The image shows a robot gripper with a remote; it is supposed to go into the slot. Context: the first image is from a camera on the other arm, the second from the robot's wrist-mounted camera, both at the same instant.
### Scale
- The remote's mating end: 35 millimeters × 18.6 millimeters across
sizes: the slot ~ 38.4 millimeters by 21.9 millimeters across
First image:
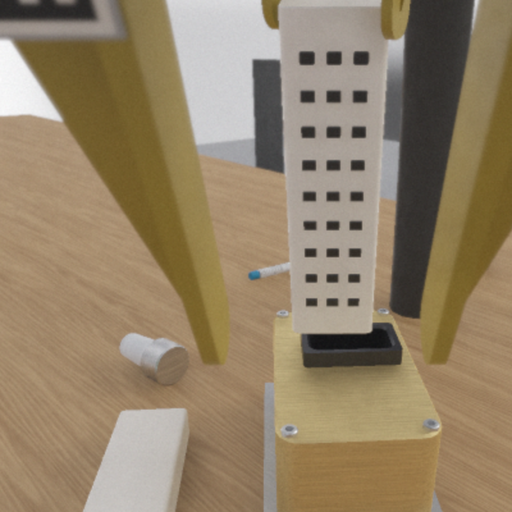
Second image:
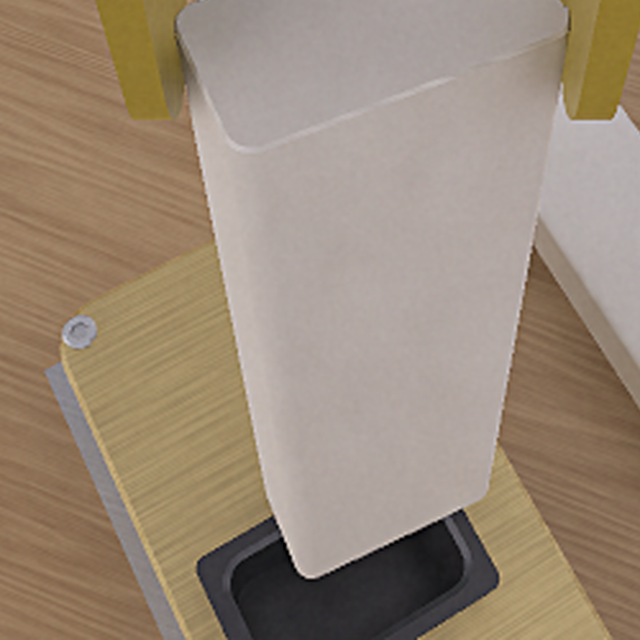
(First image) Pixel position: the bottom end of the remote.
[332, 321]

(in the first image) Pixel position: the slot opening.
[349, 337]

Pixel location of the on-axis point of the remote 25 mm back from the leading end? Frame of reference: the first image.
[332, 274]

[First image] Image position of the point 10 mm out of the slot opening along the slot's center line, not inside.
[350, 318]

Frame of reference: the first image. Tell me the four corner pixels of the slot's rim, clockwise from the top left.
[308, 327], [385, 325], [394, 346], [311, 349]

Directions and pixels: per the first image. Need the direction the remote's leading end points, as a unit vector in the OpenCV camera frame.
[0.00, 0.80, 0.59]

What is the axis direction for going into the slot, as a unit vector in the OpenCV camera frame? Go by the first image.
[-0.02, 0.90, 0.43]

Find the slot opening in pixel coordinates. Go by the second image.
[348, 572]

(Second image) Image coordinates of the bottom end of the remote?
[377, 487]

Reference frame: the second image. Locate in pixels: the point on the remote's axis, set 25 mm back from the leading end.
[376, 431]

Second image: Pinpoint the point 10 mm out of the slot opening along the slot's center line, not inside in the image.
[350, 566]

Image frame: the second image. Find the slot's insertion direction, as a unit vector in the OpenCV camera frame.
[-0.06, 0.48, 0.88]

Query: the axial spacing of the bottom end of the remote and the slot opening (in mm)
12.8

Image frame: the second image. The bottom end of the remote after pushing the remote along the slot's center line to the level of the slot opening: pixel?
[372, 498]

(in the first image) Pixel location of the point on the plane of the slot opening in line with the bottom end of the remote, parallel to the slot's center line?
[331, 346]

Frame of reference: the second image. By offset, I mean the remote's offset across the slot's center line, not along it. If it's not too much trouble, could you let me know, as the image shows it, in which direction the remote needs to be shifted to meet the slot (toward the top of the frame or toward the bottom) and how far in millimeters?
Toward the bottom of the frame, 12.3 mm

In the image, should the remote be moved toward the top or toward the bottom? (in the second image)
Bottom

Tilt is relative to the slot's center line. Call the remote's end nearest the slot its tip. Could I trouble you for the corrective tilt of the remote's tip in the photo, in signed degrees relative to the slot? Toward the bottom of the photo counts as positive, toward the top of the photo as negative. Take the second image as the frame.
-10°

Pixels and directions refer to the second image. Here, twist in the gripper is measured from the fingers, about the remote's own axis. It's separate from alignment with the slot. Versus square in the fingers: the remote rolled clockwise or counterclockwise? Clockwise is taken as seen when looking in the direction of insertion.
Counterclockwise

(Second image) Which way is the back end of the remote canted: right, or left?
It's canted left.

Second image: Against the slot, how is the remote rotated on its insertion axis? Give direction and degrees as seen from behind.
Clockwise 5°

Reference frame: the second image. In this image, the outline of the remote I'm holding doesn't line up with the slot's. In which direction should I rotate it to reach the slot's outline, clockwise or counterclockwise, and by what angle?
Counterclockwise, 5°.
